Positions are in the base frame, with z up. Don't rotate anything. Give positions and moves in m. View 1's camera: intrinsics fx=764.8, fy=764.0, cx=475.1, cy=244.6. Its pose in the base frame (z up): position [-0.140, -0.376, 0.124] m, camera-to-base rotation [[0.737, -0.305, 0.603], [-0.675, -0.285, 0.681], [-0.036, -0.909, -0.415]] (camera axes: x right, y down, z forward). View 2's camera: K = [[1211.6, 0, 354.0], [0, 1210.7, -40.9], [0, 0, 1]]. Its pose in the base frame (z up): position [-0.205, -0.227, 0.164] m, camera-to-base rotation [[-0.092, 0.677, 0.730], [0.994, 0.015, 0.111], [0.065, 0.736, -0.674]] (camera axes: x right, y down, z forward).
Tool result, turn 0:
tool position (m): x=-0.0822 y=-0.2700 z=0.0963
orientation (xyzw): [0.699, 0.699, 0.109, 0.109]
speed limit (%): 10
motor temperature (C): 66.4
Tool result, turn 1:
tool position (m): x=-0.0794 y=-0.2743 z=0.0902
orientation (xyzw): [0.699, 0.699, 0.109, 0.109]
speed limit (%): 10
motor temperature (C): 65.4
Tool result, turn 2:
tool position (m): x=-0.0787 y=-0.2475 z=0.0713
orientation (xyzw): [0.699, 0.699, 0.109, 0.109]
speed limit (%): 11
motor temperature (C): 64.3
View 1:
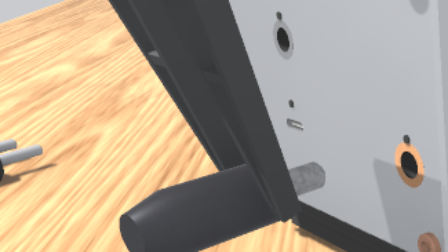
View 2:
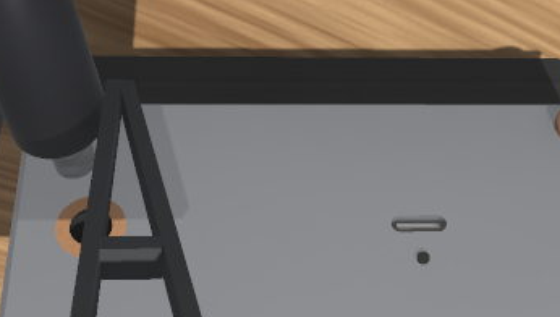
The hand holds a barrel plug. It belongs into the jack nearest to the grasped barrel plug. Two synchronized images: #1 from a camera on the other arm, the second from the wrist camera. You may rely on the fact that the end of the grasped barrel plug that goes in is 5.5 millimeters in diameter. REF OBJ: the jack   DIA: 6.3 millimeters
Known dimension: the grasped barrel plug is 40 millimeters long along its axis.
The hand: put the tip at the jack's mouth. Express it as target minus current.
x=0.0227 y=0.0000 z=-0.0039
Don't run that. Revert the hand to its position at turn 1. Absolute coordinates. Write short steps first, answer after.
Now at x=-0.0787 y=-0.2475 z=0.0713
Move by x=-0.0007 y=-0.0268 z=0.0189
x: -0.0787 - 0.0007 = -0.0794
y: -0.2475 - 0.0268 = -0.2743
z: 0.0713 + 0.0189 = 0.0902
Final answer: x=-0.0794 y=-0.2743 z=0.0902
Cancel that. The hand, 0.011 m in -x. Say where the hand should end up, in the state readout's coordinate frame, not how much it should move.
x=-0.0897 y=-0.2475 z=0.0713
